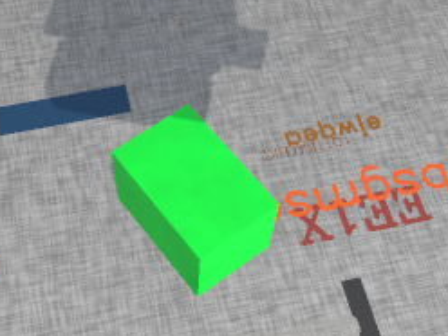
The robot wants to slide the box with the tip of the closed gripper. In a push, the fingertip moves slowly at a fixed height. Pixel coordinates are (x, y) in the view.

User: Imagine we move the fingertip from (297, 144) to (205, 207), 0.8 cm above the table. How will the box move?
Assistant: It slides along with almost no turn.
